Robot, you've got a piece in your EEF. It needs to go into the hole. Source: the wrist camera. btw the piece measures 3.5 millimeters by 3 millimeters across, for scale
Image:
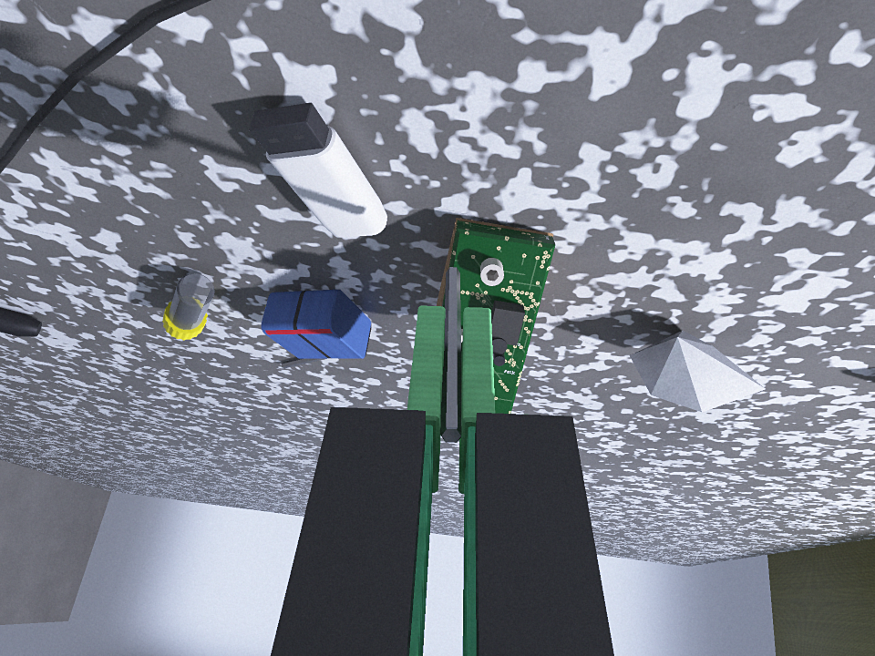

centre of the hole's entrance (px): (492, 275)
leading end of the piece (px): (453, 272)
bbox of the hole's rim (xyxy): [485, 269, 498, 281]
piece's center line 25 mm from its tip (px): (452, 319)
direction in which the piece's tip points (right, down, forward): [0.03, -0.48, 0.88]
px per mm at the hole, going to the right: 3.6
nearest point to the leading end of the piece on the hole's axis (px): (495, 301)
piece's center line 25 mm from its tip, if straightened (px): (451, 318)
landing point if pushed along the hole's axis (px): (454, 248)
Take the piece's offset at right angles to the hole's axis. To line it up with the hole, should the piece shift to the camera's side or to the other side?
the other side
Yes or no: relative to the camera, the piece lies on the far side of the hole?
No
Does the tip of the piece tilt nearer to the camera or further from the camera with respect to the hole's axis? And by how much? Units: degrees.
nearer, 1°
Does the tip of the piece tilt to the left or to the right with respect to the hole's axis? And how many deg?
left, 1°
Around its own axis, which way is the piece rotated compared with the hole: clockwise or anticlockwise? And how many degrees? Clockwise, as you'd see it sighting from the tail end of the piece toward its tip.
anticlockwise, 8°
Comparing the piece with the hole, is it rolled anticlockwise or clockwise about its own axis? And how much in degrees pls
anticlockwise, 8°
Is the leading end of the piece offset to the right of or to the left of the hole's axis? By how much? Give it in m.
left, 0.0102 m
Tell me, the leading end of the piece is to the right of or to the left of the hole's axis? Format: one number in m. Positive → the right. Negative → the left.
-0.0102
